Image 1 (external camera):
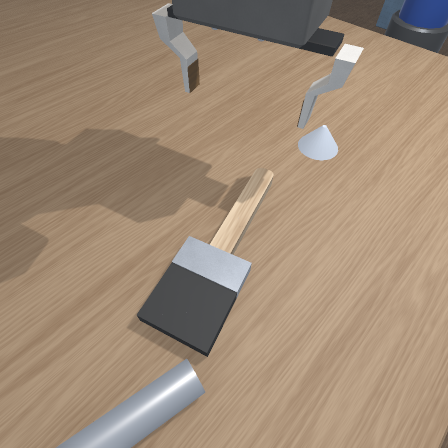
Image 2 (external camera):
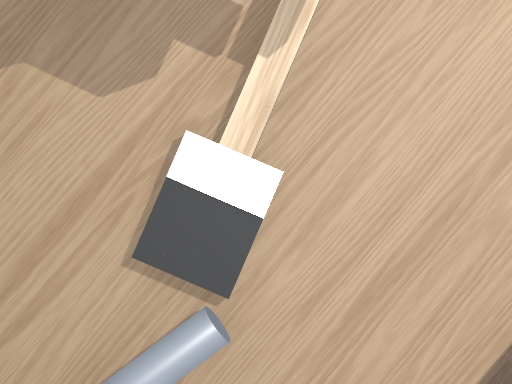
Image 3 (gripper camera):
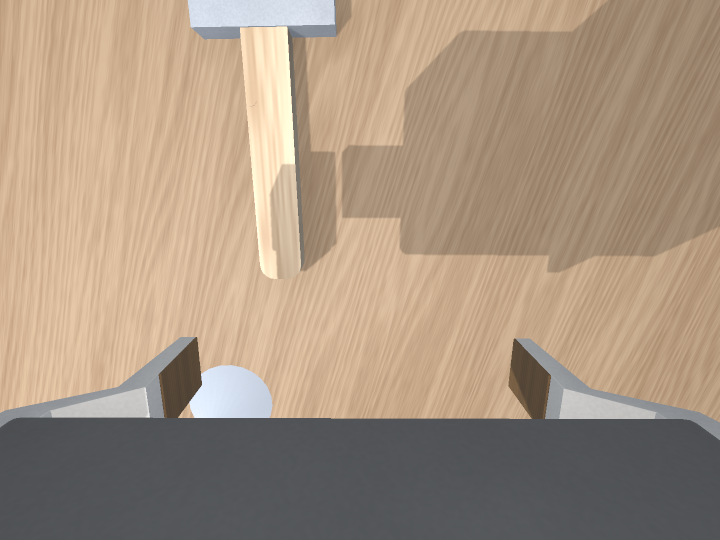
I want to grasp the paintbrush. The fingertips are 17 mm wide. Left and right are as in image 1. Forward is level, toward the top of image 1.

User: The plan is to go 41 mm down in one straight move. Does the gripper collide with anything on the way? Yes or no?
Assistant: No
